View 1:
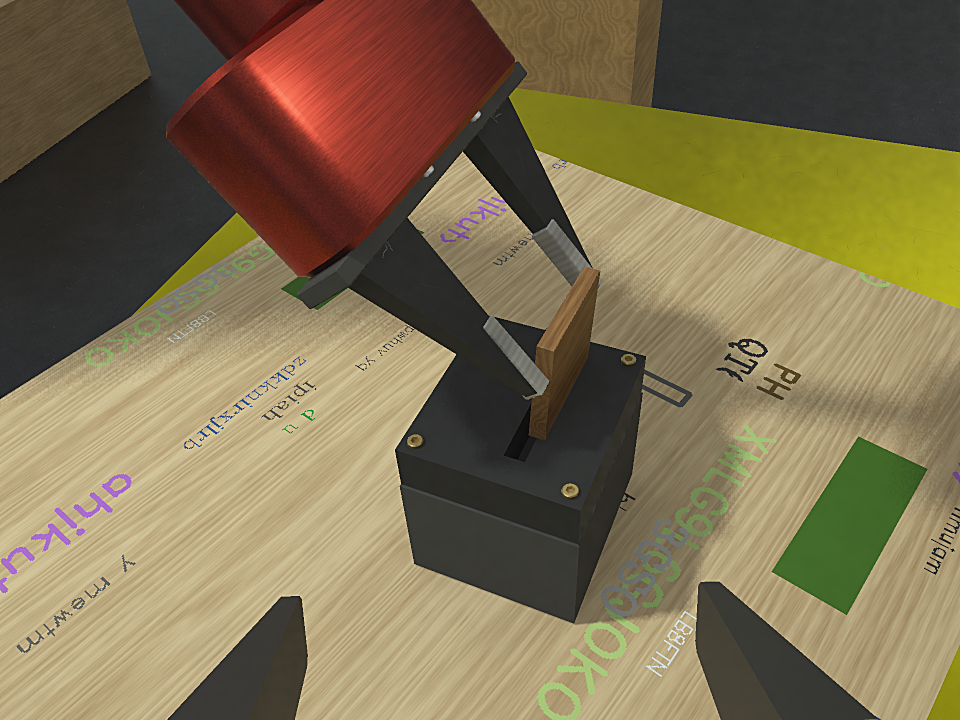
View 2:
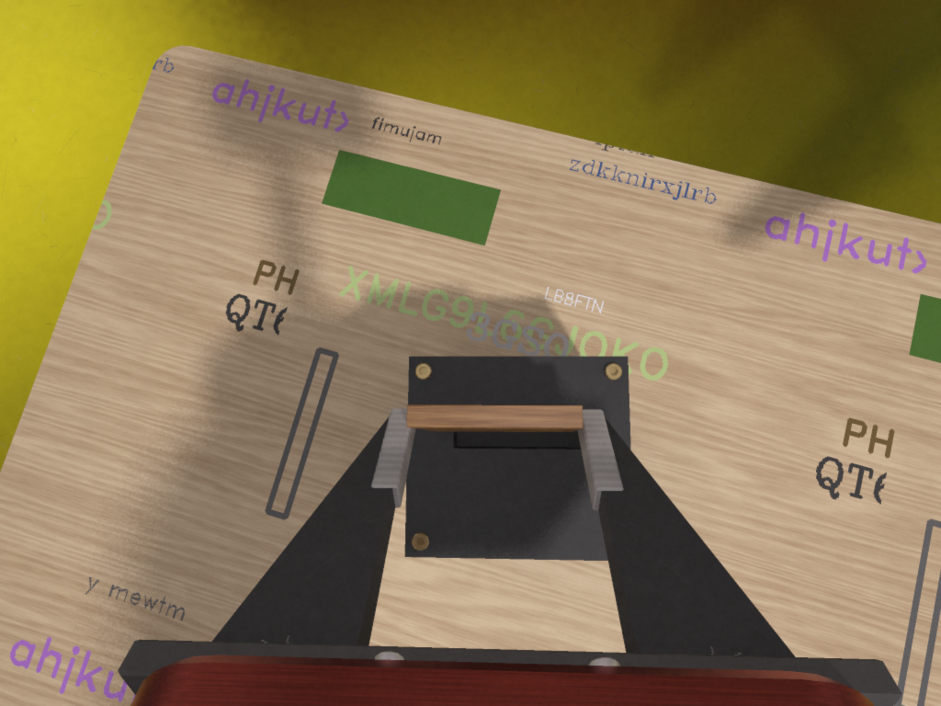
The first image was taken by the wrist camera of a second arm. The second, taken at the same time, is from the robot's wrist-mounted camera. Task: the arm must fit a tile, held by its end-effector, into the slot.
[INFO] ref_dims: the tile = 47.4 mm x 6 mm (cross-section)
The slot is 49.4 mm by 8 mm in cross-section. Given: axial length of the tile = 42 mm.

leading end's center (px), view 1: (559, 395)
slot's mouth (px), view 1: (539, 409)
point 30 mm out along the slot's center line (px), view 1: (539, 351)
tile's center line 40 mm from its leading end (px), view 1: (569, 311)
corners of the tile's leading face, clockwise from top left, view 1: (572, 353), (587, 358), (544, 441), (528, 435)
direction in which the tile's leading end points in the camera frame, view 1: [-0.02, 0.74, 0.67]
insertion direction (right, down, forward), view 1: [0.05, 0.71, 0.70]
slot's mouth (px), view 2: (524, 437)
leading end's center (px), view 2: (501, 423)
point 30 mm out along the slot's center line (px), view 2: (529, 440)
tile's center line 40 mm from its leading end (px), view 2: (493, 416)
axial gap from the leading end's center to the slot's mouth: 1.8 mm
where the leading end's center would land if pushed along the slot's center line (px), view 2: (501, 423)
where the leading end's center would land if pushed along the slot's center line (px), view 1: (559, 398)
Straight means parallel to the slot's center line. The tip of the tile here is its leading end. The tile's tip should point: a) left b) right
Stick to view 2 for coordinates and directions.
a
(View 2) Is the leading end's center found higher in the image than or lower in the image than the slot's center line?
higher
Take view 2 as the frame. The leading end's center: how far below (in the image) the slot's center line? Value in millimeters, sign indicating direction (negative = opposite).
-4.9
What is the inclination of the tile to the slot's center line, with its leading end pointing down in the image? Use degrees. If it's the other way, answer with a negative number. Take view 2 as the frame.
+3
